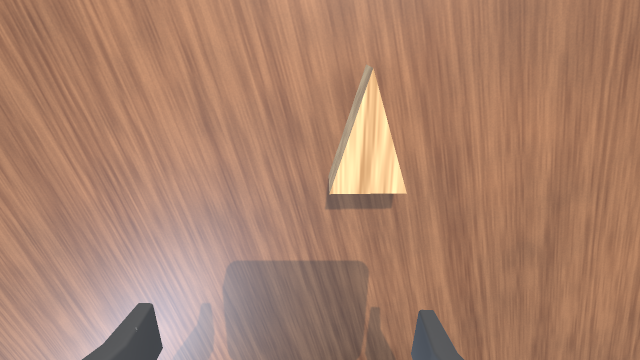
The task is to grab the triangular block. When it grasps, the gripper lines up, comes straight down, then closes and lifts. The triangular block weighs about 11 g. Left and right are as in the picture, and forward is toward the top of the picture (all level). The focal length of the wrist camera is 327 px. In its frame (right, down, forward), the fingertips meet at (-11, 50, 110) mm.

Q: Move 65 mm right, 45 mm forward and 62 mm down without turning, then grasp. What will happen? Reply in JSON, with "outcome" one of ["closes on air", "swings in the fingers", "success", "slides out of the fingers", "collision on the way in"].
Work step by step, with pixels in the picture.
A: Open fingertips: (344, 145) and (532, 150)
Their height above the table: 5 mm
Way in: a finger hits the triangular block at (335, 180).
Answer: {"outcome": "collision on the way in"}
